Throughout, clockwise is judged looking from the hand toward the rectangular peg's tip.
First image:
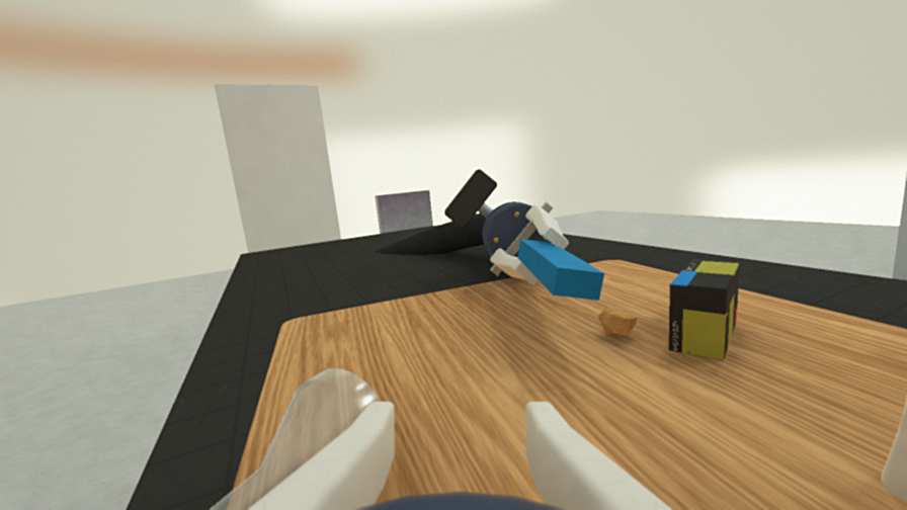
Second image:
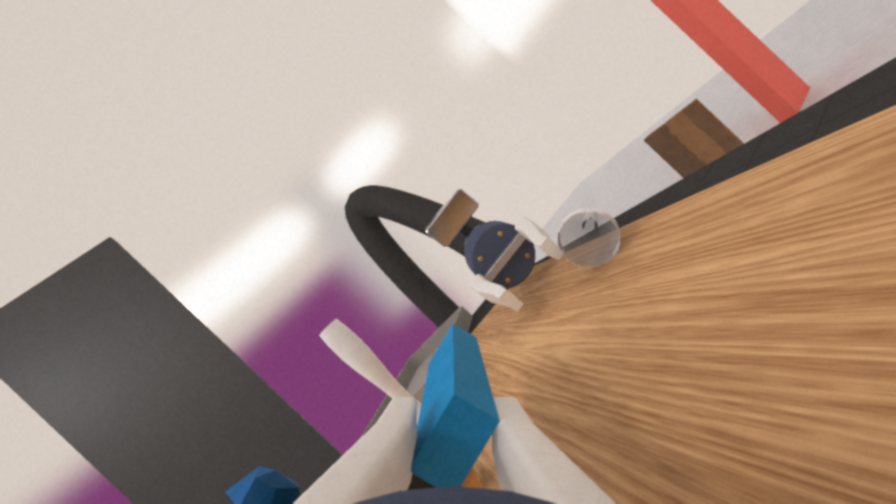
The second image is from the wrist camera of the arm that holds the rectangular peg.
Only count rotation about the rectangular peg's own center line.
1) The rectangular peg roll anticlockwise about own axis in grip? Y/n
no
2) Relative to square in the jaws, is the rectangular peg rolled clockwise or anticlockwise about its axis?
clockwise
